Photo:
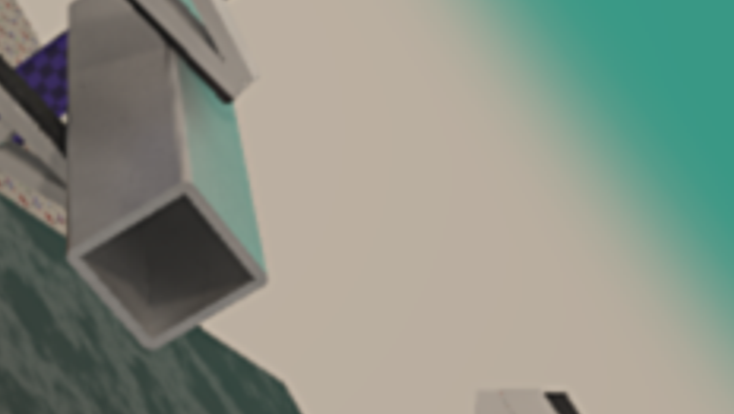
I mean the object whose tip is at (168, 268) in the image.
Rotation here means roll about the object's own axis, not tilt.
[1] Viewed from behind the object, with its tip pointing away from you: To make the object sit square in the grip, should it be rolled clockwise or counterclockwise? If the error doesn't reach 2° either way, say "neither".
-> clockwise

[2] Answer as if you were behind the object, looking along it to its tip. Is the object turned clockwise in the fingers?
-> no

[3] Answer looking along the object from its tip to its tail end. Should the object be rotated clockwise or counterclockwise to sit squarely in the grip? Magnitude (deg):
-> counterclockwise, 12.4°

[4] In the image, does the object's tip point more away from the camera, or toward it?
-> toward
